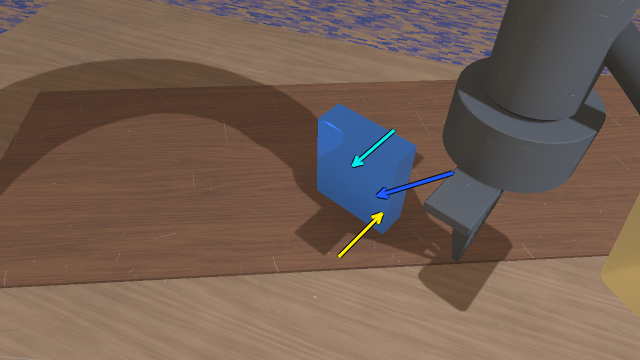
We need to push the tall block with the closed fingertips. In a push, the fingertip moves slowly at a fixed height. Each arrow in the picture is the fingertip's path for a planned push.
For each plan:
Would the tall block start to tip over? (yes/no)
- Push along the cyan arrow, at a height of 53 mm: yes
